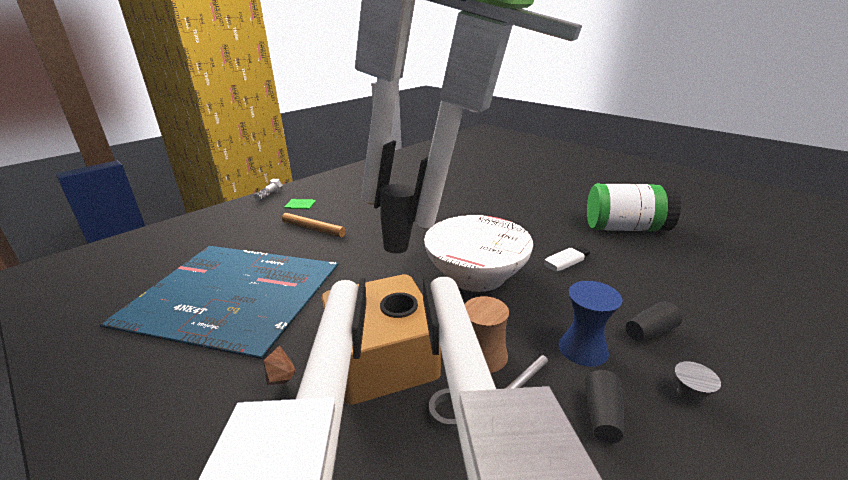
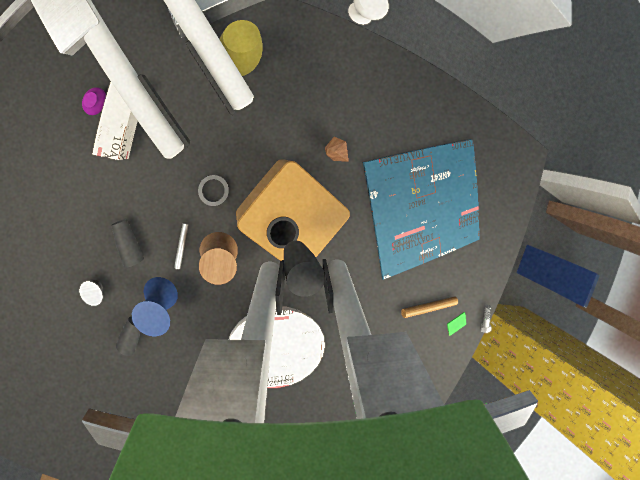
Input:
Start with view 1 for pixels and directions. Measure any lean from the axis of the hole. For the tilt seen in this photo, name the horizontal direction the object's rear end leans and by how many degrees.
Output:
Right, 5°

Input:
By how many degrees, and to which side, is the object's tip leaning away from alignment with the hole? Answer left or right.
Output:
5 degrees, left

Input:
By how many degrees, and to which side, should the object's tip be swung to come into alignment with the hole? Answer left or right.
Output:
5 degrees, right
